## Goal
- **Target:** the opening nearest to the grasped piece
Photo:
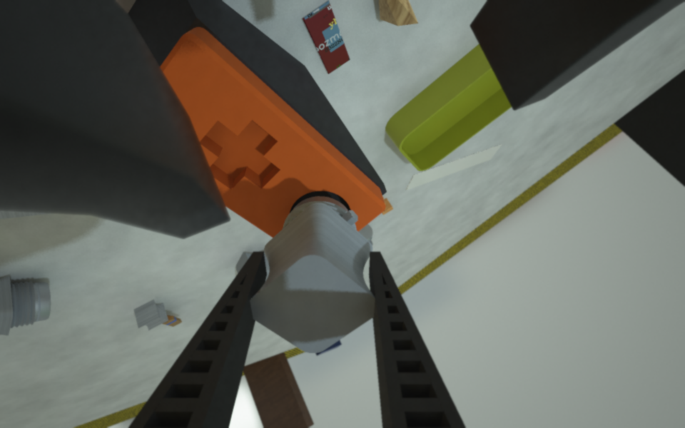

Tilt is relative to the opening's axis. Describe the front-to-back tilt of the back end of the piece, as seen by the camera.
Leaning toward the camera
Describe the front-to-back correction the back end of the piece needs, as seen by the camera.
Leaning away from the camera
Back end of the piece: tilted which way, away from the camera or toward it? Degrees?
Toward the camera, 4.8°
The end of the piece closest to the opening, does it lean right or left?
It leans right.
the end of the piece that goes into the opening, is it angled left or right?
right
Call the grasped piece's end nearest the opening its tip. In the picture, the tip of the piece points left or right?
right
